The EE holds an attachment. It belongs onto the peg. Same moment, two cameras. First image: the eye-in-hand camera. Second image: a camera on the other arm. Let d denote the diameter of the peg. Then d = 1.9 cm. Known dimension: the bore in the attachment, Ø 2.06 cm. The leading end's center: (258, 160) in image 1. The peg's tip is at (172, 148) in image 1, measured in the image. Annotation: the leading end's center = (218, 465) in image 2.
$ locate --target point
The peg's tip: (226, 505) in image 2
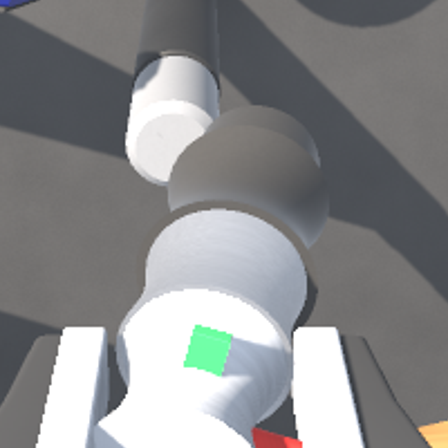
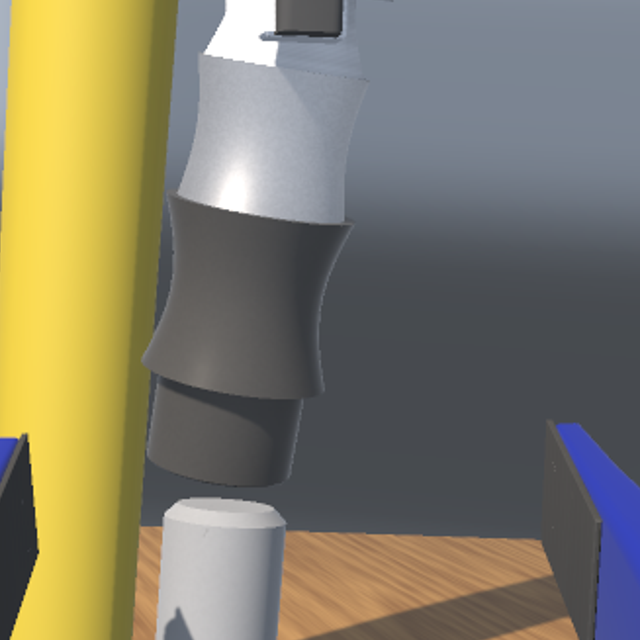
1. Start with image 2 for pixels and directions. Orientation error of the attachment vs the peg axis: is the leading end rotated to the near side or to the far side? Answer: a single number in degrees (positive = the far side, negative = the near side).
9
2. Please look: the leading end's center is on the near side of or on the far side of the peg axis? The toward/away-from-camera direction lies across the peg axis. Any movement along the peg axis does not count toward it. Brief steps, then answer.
Image 2: leading end at (218, 465), peg at (226, 505)
Image 1: leading end at (258, 160), peg at (172, 148)
Let g be the gap along the axis, d the offset away from image 2's camera, and s the offset to the right in image 2
s ≈ -1.8 mm
In image 2 it looks 6.5 mm out along the axis: 0.99 g + 0.14 d = 6.5
In image 1 it looks 16.8 mm across the axis (right is positive): 1.0 d - 0.09 s = 16.8
Solving: g = 4.2 mm, d = 16.6 mm
Final answer: far side
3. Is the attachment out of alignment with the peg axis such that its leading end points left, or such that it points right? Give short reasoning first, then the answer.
Leading end at (218, 465)
50 mm back along its center line: (268, 159)
If it were straight, that would be at (240, 156)
The difference has a component of 28.3 px right
At about 6.32 px/mm, that's 28.3 / 6.32 = 4.5 mm
Its back end leans asin(4.5 / 50) = 5° that way, so its leading end points left
Final answer: left
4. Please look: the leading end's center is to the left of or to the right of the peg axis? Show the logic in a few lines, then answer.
Leading end at (218, 465), peg at (226, 505)
Gap along the axis ≈ 4.3 mm
Pushed straight on, it lands at (216, 490)
Its miss has a component of 11.0 px left
Scale that way ≈ 6.23 px/mm
Offset = 11.0 / 6.23 = 1.8 mm
Final answer: left
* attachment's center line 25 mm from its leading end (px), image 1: (240, 225)
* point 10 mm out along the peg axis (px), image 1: (171, 168)
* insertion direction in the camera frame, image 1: [0.00, -0.38, 0.92]
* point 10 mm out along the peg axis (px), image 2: (230, 441)
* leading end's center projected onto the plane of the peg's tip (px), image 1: (257, 151)
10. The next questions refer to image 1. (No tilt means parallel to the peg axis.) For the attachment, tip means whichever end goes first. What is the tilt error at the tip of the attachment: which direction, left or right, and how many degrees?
Right, 10°
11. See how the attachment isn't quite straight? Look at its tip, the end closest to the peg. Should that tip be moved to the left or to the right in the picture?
Left
